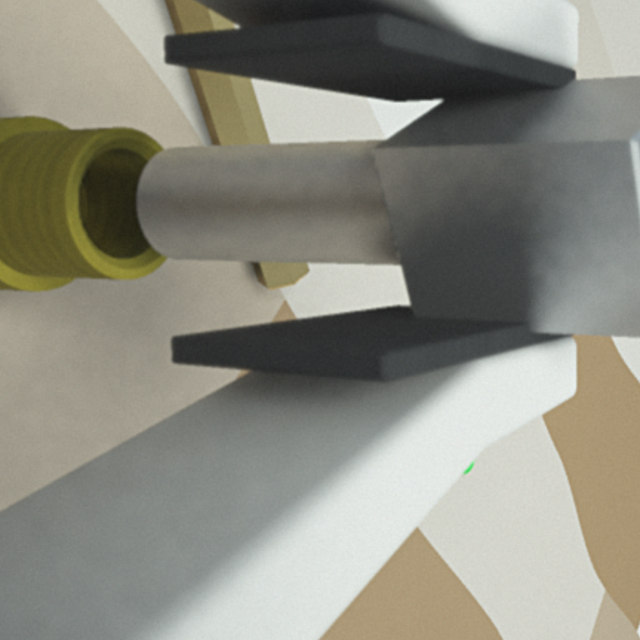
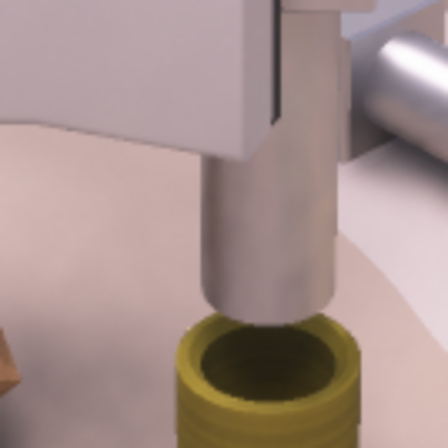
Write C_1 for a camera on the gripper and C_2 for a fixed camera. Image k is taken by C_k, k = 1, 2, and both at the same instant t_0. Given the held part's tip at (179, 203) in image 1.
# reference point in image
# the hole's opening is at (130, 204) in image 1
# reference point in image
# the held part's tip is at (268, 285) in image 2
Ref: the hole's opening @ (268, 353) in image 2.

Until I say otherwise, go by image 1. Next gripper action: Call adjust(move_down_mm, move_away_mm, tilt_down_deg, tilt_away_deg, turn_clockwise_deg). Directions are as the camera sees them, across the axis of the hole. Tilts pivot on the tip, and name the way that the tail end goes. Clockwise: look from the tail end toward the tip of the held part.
adjust(0.0, 0.1, 0, 0, 0)
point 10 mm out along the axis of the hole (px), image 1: (190, 203)
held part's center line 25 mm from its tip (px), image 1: (348, 202)
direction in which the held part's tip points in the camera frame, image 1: [-0.89, -0.04, 0.45]
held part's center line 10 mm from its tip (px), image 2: (269, 201)
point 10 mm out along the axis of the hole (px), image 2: (269, 271)
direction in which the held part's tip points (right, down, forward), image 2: [0.00, 0.89, 0.46]
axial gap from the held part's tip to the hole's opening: 0.008 m
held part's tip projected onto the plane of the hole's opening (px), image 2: (268, 353)
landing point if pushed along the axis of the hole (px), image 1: (130, 203)
